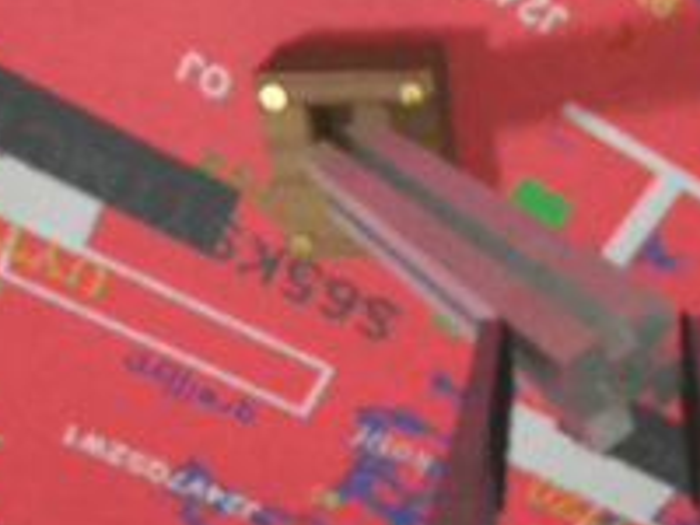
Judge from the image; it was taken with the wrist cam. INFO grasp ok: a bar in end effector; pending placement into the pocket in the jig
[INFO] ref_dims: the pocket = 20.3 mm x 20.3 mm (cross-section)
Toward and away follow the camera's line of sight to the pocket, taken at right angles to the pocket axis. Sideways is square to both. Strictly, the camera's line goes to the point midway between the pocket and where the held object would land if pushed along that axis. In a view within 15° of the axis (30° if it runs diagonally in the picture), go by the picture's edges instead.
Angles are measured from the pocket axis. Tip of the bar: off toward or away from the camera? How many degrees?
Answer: Away, 23°

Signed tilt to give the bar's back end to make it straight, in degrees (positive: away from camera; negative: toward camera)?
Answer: +23°

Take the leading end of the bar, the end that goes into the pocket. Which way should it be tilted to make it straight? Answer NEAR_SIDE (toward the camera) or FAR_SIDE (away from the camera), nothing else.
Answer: NEAR_SIDE

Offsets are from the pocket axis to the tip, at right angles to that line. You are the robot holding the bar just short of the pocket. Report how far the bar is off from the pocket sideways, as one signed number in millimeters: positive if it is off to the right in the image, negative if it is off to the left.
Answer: +3 mm

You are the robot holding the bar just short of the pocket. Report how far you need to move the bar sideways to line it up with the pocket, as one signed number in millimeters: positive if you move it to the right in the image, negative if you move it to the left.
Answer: -3 mm

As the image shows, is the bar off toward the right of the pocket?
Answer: Yes

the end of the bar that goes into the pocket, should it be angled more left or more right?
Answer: right

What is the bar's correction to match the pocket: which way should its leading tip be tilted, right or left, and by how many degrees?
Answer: Right, 25 degrees

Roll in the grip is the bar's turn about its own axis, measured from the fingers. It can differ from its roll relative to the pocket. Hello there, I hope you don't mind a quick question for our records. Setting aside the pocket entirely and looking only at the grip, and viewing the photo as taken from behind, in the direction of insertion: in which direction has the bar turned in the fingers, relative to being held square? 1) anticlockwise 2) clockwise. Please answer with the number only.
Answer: 1

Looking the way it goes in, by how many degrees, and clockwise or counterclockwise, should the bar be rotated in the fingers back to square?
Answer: It should be rotated 18° clockwise back to square.

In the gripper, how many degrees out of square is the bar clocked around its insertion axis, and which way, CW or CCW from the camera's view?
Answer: 18° CCW

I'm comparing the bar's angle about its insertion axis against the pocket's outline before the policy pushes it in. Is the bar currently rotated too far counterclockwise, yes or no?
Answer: Yes.
